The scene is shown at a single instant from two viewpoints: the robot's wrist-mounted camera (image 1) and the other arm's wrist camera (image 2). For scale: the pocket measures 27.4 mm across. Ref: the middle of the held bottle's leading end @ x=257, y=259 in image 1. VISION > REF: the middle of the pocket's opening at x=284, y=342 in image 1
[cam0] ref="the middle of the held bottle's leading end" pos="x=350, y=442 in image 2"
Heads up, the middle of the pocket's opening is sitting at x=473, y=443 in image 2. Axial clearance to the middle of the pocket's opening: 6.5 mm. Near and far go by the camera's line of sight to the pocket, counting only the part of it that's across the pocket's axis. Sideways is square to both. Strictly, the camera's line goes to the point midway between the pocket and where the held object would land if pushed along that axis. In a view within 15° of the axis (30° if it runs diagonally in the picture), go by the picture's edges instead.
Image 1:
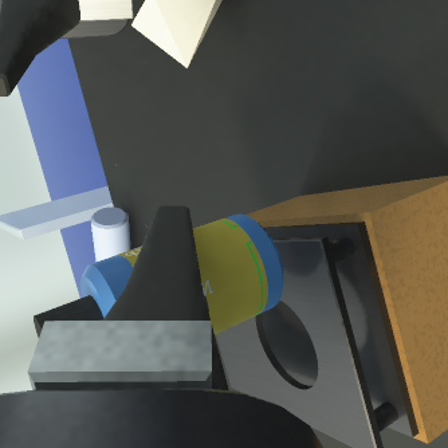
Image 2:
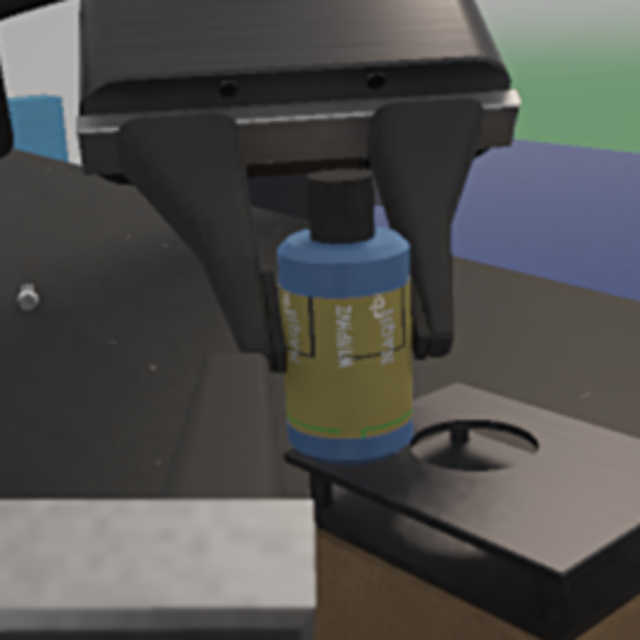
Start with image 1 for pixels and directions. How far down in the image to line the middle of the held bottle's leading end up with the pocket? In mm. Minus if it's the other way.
+23
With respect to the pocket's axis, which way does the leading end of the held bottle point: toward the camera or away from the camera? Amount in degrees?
0°
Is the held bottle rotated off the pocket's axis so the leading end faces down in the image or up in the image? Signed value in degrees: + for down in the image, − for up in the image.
0
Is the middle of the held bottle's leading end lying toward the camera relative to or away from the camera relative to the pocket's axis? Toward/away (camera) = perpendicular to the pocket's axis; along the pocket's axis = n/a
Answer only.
Toward
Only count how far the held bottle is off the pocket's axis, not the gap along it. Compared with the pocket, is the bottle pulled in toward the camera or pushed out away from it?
Pulled in
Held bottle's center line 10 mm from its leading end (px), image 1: x=224, y=272
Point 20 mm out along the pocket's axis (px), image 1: x=225, y=373
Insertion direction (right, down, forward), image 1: [0.84, -0.29, 0.46]
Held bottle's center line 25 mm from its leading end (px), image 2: x=346, y=324
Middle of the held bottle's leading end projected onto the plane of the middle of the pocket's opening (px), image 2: x=352, y=472
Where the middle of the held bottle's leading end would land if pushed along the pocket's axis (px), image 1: x=277, y=251
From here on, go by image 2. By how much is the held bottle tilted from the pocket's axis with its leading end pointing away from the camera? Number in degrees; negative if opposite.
0
